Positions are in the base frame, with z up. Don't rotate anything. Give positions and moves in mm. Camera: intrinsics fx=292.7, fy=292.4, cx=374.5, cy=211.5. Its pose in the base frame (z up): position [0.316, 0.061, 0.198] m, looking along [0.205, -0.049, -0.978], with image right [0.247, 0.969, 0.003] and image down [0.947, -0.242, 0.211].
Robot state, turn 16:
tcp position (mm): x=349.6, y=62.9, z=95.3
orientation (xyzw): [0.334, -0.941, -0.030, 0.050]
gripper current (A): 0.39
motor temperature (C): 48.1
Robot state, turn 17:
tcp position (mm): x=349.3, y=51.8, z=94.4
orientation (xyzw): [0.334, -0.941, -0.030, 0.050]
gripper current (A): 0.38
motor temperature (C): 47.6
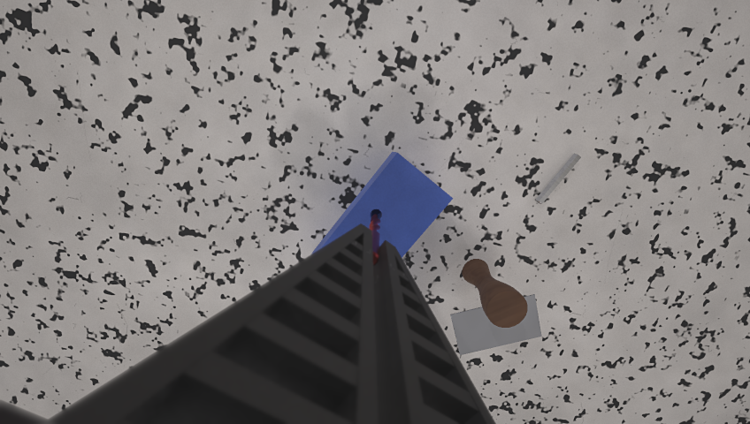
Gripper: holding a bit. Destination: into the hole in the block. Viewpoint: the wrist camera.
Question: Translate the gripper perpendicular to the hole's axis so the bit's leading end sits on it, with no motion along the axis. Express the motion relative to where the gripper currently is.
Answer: x=-1.6, y=0.6, z=0.0
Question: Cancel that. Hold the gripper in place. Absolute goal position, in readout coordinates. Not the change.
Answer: x=349.3, y=51.8, z=94.4
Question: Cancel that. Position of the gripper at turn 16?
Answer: x=349.6, y=62.9, z=95.3
